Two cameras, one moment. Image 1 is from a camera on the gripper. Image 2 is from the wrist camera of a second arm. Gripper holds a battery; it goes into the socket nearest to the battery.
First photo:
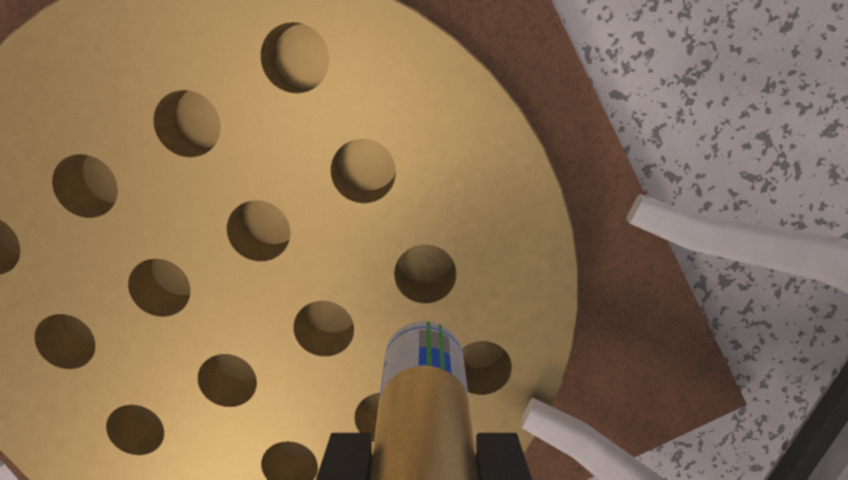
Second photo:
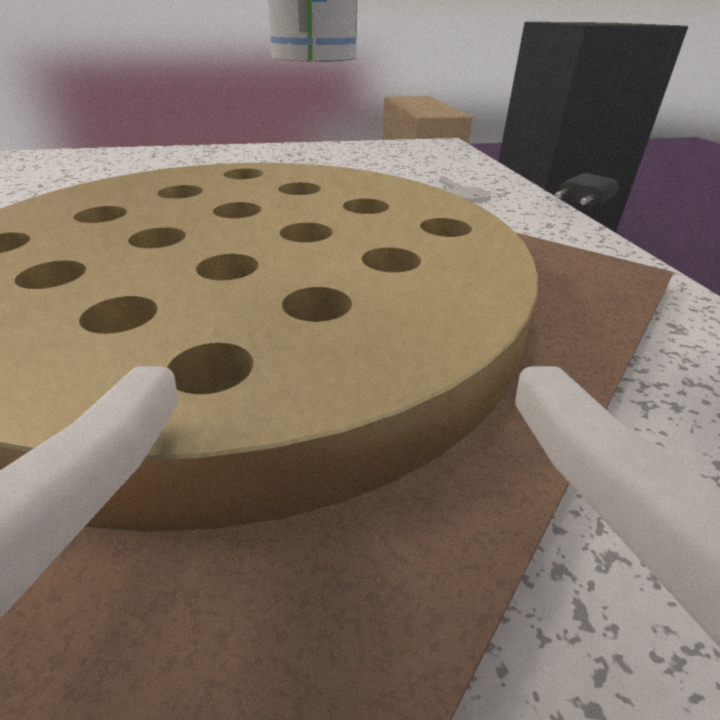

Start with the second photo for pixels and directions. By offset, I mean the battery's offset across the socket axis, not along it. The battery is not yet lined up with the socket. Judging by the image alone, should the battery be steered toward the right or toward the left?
Toward the left
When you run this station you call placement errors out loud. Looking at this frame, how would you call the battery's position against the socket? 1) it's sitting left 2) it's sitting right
2
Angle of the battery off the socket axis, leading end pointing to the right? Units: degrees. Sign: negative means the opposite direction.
0
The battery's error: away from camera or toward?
Away from the camera.
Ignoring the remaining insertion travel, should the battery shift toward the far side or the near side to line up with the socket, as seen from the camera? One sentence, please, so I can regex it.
It should shift toward the near side.
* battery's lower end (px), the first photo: x=423, y=356
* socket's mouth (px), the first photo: x=425, y=274
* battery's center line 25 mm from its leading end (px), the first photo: x=423, y=405
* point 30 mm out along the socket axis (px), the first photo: x=425, y=305
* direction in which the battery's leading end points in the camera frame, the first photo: [0.00, -0.29, 0.96]
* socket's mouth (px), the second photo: x=317, y=303
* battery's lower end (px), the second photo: x=314, y=58
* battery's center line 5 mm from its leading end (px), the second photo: x=313, y=34
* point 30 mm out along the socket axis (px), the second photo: x=314, y=214
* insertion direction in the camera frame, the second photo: [-0.01, 0.81, 0.58]
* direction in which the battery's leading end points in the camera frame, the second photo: [-0.01, 0.81, 0.58]
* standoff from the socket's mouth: 69 mm
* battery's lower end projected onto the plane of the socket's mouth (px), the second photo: x=320, y=301
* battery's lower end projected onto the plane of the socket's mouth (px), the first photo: x=423, y=271
